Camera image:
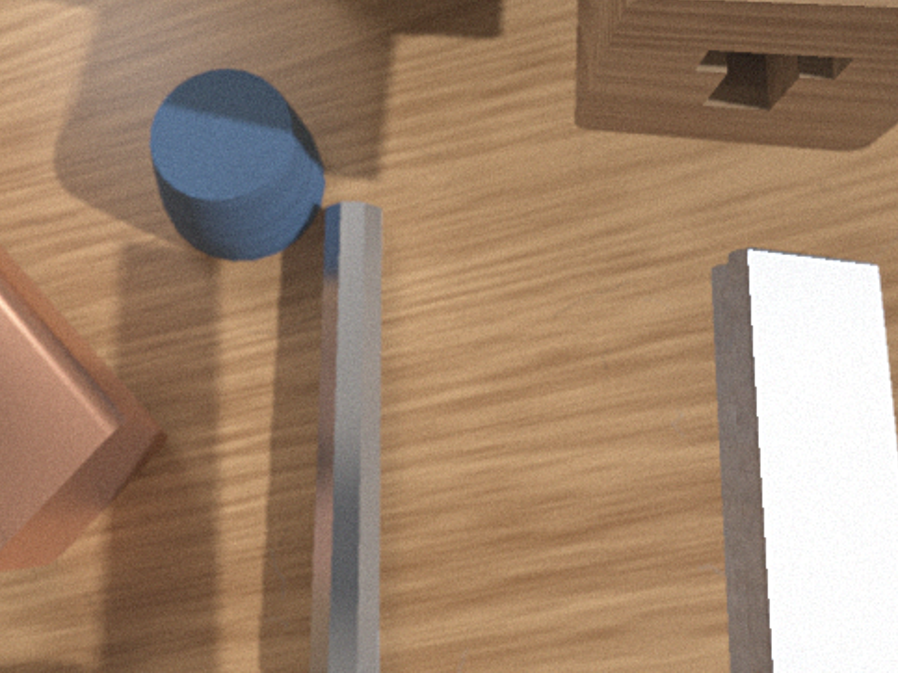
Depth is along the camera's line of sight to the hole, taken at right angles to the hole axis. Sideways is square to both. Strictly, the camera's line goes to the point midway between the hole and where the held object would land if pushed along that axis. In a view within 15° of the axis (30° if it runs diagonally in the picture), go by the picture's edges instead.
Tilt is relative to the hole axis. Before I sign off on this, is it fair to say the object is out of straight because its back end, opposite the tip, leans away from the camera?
Yes
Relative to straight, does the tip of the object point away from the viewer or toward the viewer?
toward
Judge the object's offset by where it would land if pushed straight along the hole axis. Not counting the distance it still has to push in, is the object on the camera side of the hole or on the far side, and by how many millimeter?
On the camera side, 1 mm.
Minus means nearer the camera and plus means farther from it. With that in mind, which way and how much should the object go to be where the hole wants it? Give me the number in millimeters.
+1 mm
